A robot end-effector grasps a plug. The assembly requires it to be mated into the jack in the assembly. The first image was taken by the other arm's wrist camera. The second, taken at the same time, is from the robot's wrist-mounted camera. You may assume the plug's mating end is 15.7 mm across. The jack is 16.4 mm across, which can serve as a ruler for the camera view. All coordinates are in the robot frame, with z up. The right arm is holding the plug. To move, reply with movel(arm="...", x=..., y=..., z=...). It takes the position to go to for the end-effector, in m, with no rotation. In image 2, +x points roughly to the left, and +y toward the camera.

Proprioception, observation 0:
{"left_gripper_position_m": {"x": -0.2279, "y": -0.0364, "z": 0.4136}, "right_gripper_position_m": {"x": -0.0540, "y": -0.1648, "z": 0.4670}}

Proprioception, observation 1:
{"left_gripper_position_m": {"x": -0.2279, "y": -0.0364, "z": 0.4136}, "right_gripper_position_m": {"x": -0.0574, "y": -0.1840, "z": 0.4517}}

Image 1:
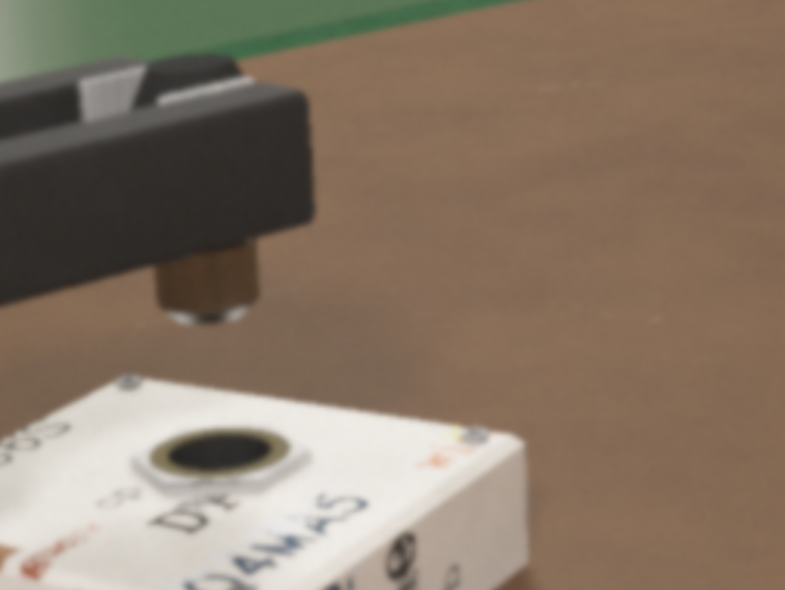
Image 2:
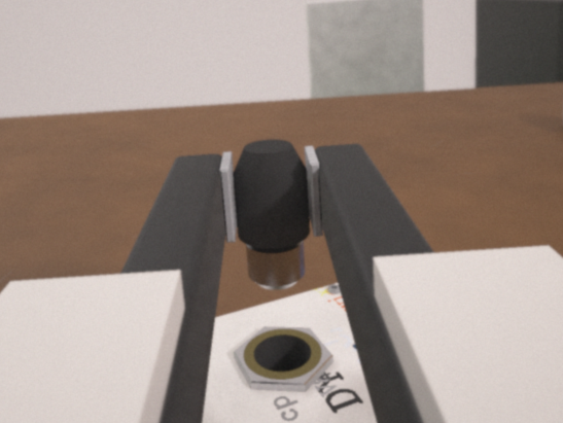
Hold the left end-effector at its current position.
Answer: movel(arm="left", x=-0.2279, y=-0.0364, z=0.4136)
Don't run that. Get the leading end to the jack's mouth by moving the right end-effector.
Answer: movel(arm="right", x=-0.0574, y=-0.1838, z=0.4291)
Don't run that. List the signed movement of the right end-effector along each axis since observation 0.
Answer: {"x": -0.0034, "y": -0.0192, "z": -0.0153}
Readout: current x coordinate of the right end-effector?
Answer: -0.0574
